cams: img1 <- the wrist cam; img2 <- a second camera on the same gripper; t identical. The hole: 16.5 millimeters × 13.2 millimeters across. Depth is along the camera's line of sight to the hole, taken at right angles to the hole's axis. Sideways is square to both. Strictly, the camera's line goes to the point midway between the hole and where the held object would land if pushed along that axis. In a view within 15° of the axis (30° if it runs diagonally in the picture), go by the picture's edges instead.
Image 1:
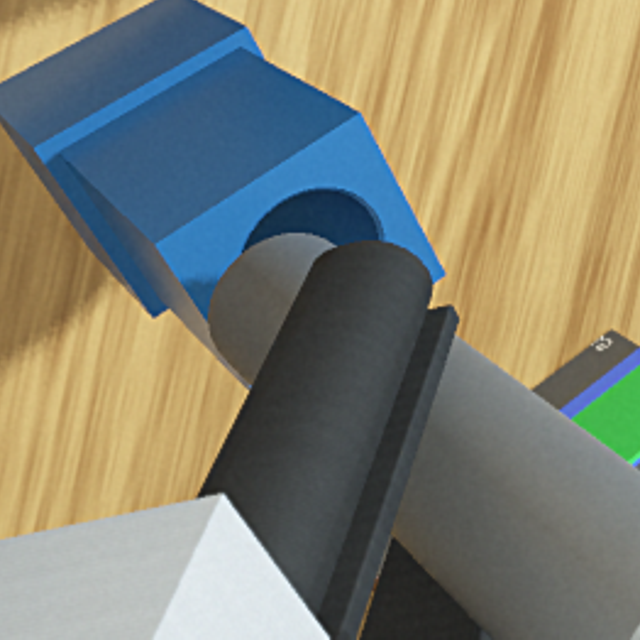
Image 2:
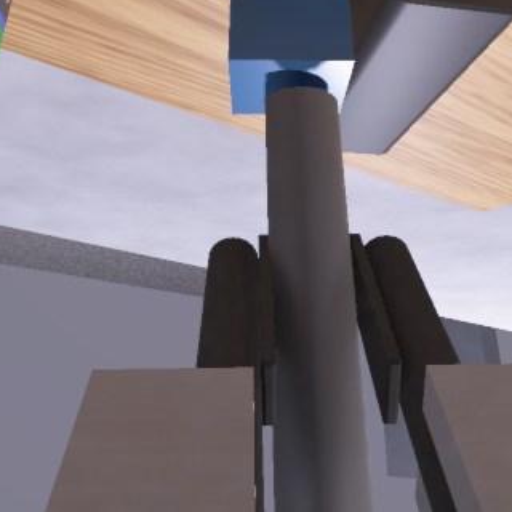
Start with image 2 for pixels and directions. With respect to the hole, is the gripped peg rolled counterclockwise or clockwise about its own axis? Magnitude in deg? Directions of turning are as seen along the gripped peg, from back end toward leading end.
29° counterclockwise

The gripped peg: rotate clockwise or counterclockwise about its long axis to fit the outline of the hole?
clockwise

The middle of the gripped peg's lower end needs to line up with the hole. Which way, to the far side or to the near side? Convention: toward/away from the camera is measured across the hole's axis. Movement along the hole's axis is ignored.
far side

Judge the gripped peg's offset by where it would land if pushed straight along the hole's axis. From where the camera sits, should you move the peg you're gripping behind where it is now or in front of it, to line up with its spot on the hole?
Behind

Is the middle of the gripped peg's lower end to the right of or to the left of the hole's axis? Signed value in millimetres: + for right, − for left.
2

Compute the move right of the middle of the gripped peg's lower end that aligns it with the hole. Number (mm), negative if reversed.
-2

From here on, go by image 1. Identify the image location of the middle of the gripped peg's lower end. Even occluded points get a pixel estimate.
(282, 302)

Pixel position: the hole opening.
(313, 260)

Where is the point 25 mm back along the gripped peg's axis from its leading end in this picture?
(385, 392)

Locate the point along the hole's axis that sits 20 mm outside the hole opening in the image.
(394, 324)

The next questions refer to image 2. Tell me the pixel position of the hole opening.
(288, 89)

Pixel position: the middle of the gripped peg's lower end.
(298, 103)

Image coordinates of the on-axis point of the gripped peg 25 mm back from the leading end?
(305, 225)

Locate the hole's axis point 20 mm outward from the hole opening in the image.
(289, 177)

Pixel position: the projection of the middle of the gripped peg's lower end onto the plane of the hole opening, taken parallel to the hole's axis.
(298, 76)

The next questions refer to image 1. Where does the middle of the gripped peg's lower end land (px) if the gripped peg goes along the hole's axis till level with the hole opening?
(259, 281)
